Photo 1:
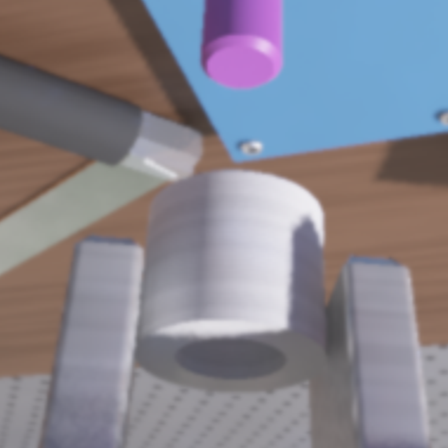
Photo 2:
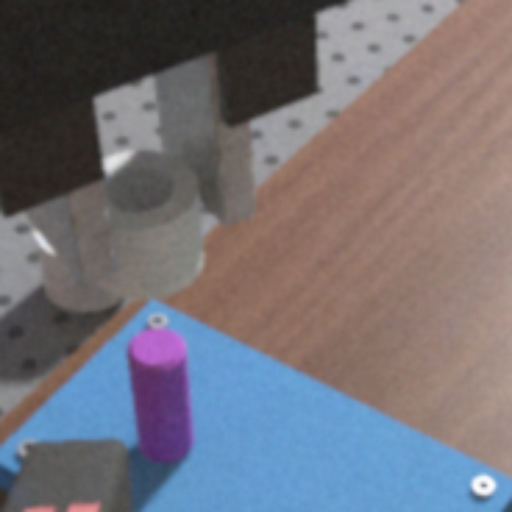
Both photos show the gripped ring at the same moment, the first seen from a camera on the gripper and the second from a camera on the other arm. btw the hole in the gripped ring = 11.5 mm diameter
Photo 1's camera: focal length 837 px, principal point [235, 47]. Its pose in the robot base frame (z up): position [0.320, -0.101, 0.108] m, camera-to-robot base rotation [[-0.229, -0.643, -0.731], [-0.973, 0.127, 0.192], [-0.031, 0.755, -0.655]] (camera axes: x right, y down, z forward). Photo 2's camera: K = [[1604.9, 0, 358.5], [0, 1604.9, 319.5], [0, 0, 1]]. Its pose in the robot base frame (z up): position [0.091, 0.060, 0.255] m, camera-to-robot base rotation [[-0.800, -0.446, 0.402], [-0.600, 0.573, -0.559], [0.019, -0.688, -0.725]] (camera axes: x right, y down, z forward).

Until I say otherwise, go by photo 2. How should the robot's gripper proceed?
It's lined up and straight, so guide it straight on.
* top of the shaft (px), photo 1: [240, 68]
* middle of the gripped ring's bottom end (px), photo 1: [235, 215]
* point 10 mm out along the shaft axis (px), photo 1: [238, 129]
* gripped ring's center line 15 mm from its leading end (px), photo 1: [231, 343]
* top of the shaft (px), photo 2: [155, 346]
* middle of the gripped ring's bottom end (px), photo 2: [146, 260]
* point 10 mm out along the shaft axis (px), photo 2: [151, 308]
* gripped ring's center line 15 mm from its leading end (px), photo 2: [139, 196]
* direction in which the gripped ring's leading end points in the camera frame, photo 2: [-0.02, 0.69, 0.73]
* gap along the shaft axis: 22 mm
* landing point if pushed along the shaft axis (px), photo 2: [156, 346]
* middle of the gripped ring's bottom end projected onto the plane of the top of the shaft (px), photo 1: [240, 68]
